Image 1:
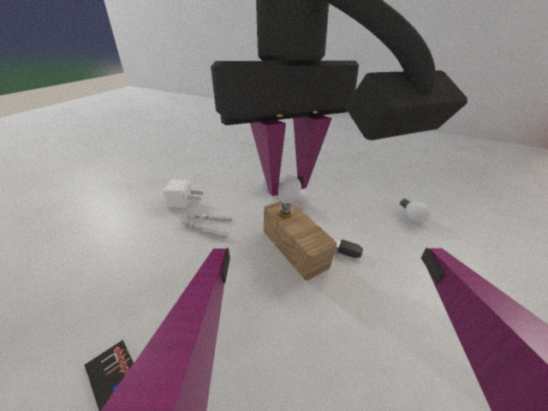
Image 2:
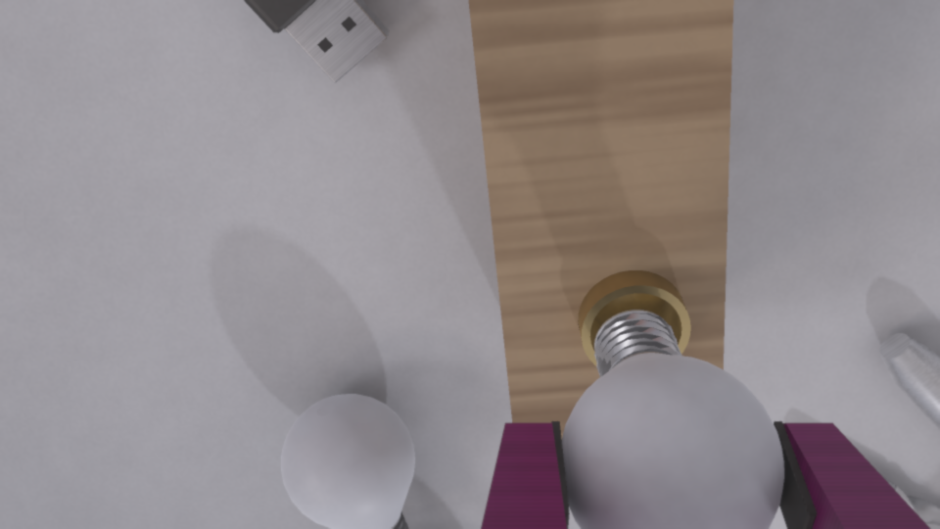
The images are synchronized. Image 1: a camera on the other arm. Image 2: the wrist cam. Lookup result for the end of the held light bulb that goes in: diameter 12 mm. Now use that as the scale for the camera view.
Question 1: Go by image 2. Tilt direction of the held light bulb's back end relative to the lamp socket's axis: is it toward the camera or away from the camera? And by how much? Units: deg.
0°

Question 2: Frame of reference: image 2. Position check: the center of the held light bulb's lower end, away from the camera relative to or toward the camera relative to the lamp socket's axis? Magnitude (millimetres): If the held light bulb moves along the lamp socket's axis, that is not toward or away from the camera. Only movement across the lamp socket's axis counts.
0 mm

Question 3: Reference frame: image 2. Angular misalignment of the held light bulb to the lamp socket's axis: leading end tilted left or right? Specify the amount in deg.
0°

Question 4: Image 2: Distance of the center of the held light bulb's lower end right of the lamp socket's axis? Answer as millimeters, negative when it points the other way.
-1

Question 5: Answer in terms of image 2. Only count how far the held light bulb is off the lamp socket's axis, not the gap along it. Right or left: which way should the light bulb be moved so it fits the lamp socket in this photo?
right
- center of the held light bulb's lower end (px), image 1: [285, 209]
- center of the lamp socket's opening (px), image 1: [285, 210]
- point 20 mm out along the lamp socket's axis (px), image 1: [287, 195]
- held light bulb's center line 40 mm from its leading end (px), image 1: [289, 176]
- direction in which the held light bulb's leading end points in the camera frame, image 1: [-0.05, 0.80, 0.60]
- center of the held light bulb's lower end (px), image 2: [633, 342]
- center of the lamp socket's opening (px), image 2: [635, 333]
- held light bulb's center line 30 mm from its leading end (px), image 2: [673, 479]
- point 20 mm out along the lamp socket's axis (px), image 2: [660, 415]
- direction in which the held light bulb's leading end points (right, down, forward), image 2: [0.00, -0.46, 0.89]
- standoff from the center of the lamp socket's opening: 2 mm
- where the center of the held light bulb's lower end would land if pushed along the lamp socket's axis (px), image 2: [631, 335]
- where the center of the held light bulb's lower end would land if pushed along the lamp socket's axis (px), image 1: [285, 210]

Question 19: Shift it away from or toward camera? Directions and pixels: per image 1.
Toward

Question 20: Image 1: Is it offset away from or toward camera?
Away
